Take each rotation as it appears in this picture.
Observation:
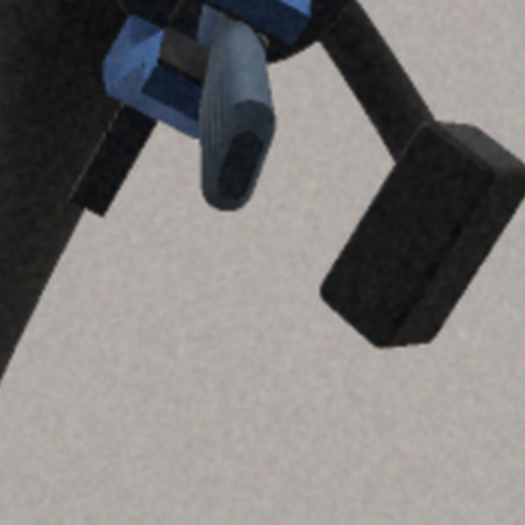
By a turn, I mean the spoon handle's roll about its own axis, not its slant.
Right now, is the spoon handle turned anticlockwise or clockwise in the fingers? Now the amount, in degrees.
9.8° anticlockwise
